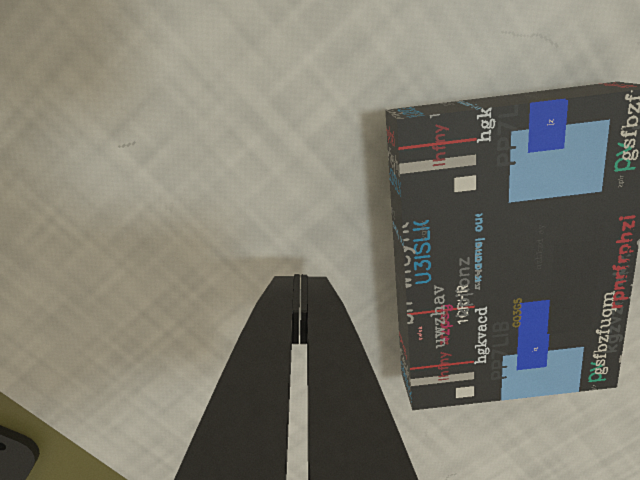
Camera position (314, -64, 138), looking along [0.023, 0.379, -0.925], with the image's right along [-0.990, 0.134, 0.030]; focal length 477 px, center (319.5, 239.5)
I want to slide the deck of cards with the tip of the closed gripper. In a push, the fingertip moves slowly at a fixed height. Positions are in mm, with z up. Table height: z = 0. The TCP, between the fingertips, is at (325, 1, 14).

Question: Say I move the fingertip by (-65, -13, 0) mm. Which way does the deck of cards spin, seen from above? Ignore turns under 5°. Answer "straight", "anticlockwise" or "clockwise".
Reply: clockwise

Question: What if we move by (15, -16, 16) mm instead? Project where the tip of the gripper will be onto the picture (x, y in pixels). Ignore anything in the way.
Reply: (228, 269)
